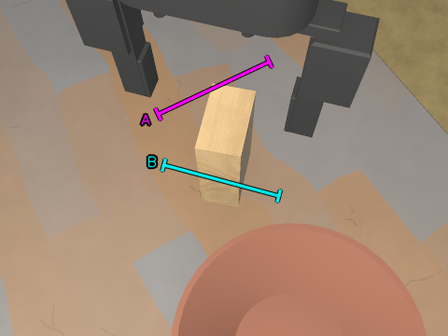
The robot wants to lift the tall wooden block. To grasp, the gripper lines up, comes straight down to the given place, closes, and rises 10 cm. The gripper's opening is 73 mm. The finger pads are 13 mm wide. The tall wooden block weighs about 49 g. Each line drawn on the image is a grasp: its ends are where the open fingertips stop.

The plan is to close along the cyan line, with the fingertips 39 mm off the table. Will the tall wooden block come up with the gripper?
Yes
